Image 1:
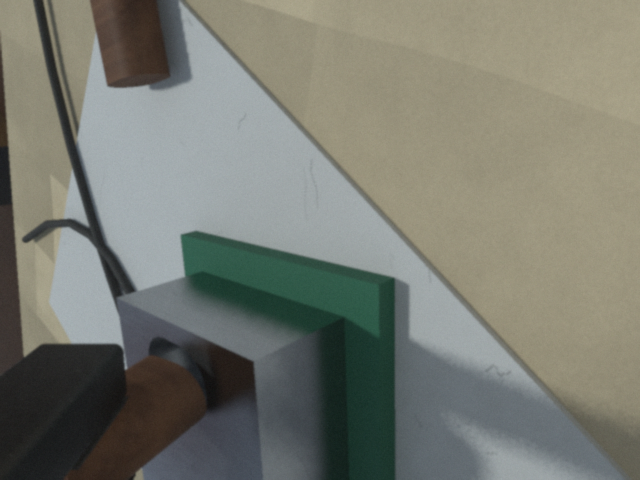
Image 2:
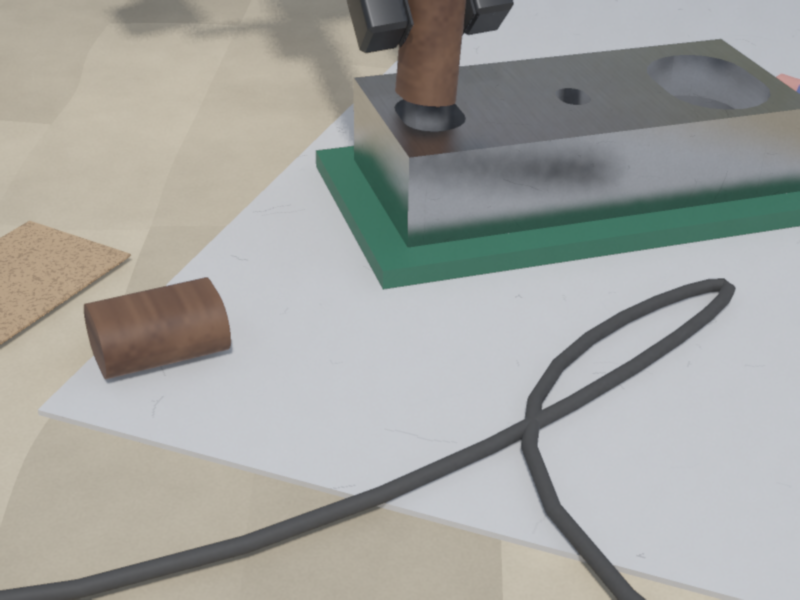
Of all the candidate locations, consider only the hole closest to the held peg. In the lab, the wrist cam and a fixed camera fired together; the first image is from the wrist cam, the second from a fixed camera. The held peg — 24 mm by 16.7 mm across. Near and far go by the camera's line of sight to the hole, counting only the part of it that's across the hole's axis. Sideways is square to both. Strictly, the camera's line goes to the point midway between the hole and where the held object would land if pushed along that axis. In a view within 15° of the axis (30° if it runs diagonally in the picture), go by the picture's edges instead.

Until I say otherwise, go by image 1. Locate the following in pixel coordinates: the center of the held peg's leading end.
(172, 387)
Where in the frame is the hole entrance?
(175, 376)
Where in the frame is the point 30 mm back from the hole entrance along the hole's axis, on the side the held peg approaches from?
(59, 429)
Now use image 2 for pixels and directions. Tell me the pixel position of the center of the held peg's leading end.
(425, 96)
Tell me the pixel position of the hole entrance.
(429, 112)
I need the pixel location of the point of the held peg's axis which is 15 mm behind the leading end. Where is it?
(429, 48)
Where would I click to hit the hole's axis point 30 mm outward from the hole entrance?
(432, 19)
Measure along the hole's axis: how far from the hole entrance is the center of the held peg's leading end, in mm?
3.7 mm
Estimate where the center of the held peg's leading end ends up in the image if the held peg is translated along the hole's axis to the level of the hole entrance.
(425, 107)
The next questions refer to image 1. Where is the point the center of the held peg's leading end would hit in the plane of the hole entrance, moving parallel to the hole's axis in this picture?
(185, 381)
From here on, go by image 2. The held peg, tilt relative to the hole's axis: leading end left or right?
left
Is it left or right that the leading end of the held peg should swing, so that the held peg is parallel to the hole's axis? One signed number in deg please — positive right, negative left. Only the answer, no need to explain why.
4
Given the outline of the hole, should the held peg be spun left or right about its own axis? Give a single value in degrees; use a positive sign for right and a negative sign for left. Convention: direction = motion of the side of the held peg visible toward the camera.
-1
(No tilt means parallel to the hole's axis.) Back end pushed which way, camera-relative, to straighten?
Toward the camera.
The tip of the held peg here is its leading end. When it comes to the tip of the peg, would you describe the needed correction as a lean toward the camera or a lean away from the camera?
Away
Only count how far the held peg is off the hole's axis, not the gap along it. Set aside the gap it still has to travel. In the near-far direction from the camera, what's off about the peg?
It's too far from the camera.
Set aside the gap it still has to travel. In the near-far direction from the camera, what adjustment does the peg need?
Move it nearer the camera.
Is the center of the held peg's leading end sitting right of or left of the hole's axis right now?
left
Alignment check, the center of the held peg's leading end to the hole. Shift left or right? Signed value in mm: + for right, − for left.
1.5
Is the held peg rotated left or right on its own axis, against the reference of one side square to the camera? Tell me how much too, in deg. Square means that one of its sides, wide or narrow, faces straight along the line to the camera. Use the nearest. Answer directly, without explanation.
20° right
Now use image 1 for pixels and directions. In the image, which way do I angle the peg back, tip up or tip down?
Tip down
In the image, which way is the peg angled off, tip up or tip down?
Tip up
